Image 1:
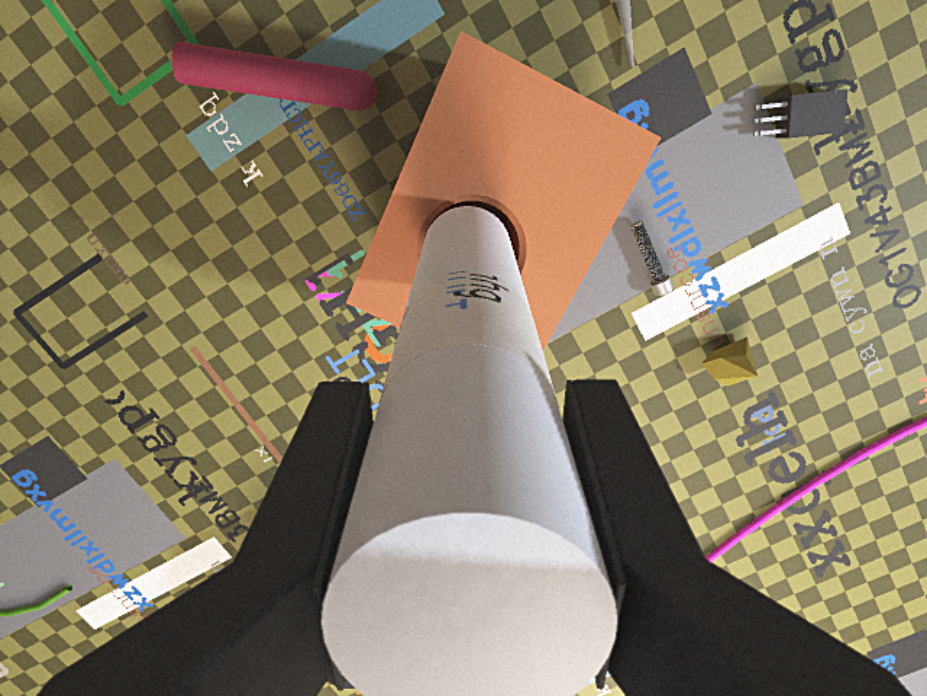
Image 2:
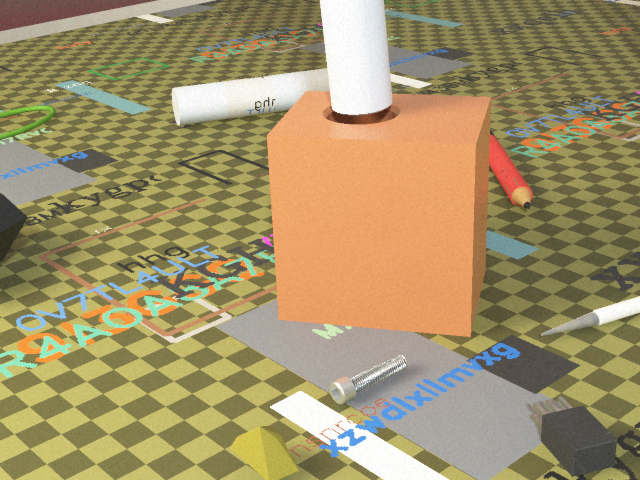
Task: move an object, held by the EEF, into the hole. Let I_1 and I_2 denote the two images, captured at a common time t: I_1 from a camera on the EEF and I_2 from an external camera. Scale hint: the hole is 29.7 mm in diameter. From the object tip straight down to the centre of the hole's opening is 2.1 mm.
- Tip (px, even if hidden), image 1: (467, 249)
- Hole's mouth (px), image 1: (471, 251)
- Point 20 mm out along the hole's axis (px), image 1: (472, 264)
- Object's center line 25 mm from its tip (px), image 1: (467, 273)
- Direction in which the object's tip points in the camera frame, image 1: [0.00, -0.40, 0.92]
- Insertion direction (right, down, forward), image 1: [0.00, -0.33, 0.94]
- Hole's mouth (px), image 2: (361, 112)
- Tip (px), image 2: (362, 106)
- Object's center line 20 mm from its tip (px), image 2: (357, 61)
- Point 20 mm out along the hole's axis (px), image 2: (360, 66)
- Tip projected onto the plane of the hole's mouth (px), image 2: (362, 111)
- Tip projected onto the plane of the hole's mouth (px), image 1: (467, 248)
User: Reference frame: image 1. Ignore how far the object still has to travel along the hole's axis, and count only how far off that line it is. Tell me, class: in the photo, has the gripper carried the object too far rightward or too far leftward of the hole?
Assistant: It has carried it too far leftward.
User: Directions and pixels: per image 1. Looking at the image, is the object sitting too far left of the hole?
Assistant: Yes
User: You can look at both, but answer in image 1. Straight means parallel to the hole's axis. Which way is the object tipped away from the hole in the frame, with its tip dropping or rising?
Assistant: rising
